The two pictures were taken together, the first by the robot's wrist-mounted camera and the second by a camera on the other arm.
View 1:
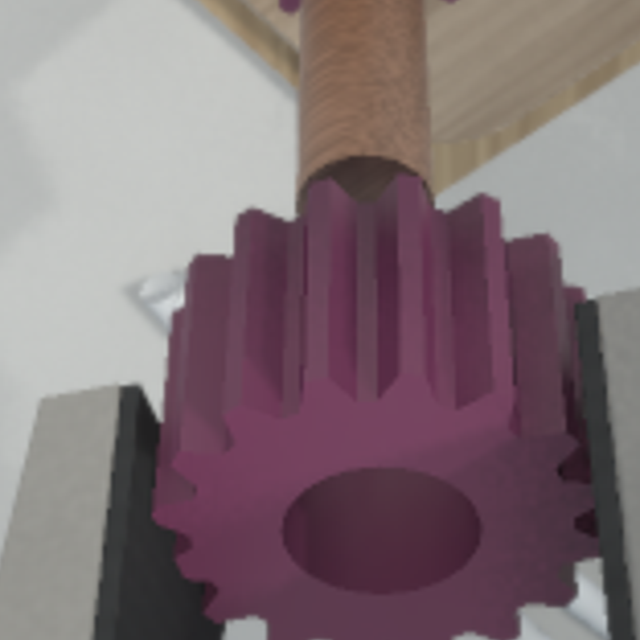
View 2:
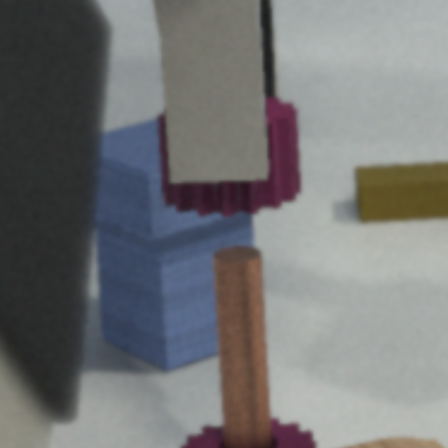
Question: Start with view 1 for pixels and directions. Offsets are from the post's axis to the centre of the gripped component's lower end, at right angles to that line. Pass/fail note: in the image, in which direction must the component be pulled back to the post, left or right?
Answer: Left
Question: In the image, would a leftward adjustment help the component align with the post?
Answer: Yes
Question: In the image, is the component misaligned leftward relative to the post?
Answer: No
